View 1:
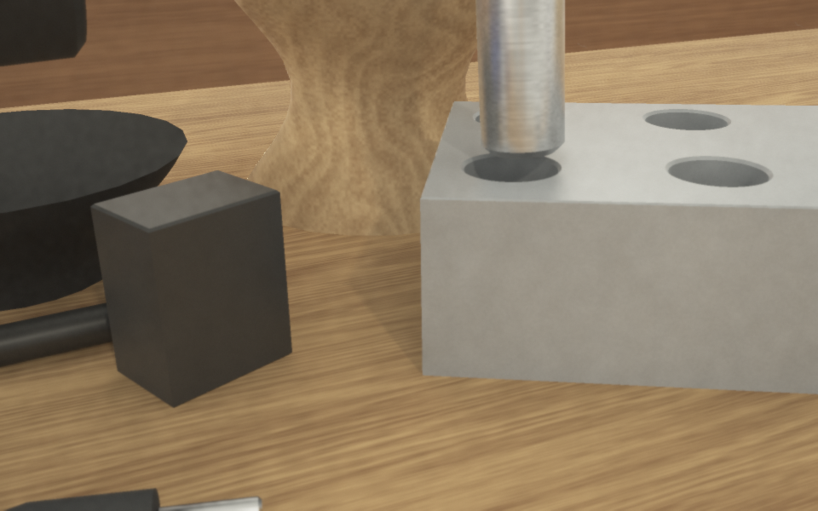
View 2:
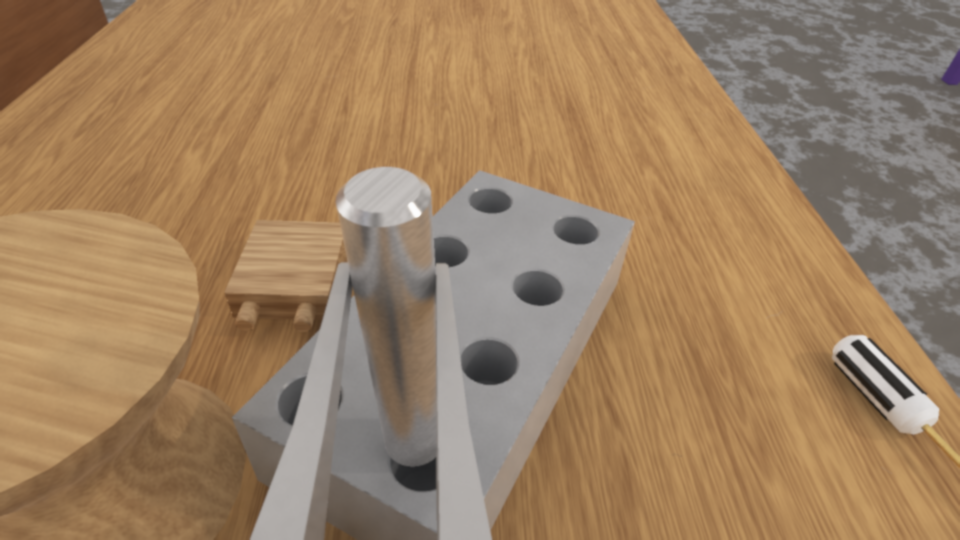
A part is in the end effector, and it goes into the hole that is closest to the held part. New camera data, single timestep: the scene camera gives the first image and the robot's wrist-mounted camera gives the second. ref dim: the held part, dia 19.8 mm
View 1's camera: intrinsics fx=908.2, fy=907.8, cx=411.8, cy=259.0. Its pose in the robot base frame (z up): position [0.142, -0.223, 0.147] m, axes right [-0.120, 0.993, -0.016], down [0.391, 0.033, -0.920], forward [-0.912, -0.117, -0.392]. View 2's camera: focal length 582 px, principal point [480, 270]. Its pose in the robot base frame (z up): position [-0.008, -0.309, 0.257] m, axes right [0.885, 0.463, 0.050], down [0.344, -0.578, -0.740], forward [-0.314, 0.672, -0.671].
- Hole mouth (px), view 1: [510, 166]
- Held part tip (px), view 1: [522, 149]
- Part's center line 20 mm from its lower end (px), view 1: [521, 64]
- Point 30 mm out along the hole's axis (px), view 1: [514, 35]
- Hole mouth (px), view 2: [423, 458]
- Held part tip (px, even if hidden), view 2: [415, 441]
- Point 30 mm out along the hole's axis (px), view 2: [422, 404]
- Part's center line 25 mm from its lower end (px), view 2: [409, 398]
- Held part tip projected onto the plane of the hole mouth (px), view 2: [415, 445]
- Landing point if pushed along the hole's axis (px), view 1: [522, 160]
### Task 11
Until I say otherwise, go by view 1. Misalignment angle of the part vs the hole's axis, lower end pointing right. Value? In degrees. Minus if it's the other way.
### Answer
3
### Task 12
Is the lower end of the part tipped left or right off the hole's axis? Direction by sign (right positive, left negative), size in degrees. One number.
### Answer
3
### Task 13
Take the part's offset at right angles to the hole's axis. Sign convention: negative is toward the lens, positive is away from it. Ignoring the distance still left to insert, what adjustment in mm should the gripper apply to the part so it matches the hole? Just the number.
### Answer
-4.9
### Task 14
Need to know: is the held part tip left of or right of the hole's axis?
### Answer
Right
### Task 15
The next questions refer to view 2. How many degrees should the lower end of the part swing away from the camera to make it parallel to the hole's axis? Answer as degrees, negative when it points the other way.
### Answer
-2
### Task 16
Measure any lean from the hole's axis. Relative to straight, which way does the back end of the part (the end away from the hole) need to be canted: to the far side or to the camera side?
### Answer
Far side
